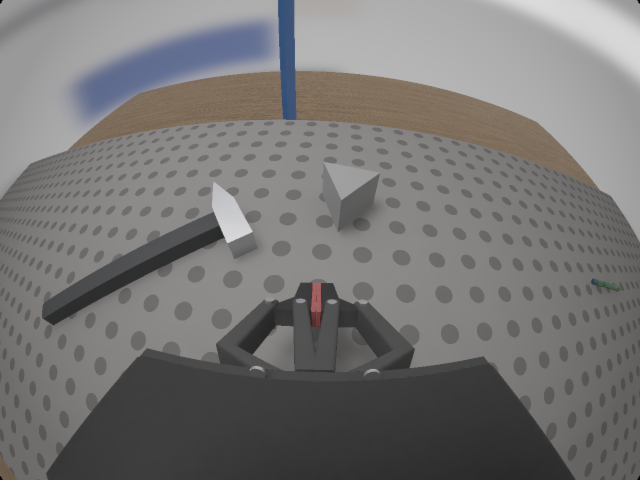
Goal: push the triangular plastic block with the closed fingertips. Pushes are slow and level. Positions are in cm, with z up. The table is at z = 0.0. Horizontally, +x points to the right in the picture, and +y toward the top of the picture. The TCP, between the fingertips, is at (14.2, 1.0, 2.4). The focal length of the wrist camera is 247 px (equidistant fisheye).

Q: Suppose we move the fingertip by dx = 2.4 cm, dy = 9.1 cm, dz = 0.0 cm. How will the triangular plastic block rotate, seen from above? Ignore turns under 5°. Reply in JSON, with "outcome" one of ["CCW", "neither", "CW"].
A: {"outcome": "neither"}
